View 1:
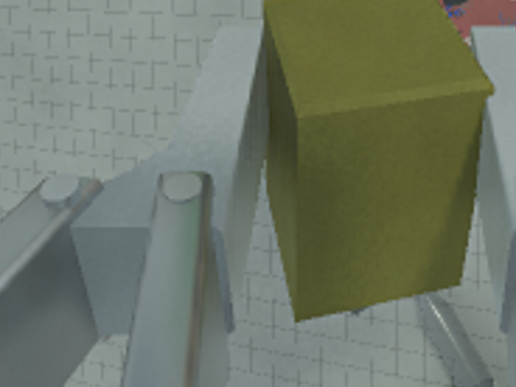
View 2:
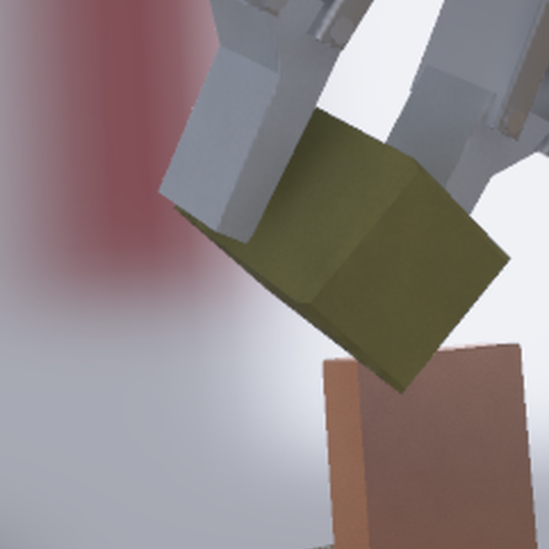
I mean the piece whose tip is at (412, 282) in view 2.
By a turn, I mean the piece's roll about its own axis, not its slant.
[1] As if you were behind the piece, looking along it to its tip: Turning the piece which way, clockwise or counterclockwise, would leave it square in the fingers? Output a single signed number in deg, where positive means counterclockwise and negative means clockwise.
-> -16
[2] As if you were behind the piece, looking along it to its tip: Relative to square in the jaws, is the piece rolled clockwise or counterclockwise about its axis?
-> counterclockwise
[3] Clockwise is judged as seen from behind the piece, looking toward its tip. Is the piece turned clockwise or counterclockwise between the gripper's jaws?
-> counterclockwise
